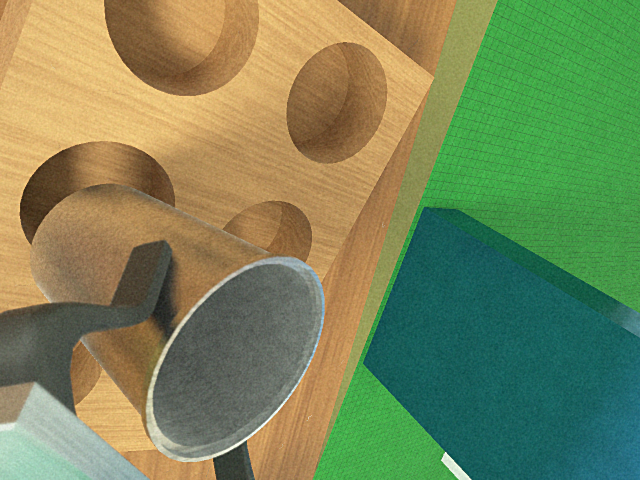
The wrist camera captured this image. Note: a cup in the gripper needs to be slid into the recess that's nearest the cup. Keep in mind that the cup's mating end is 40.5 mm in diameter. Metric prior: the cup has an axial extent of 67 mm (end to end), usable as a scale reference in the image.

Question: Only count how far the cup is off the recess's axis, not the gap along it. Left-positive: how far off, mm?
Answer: 5.1 mm

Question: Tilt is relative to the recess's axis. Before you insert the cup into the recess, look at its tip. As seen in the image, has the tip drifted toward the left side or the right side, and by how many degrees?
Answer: The left side, 15 degrees

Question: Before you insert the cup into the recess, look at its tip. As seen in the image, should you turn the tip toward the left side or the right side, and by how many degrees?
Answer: The right side, 15 degrees

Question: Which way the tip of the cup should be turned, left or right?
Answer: It should be turned to the right.

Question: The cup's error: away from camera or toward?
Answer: Away from the camera.

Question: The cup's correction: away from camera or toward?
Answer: Toward the camera.

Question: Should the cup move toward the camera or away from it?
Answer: toward
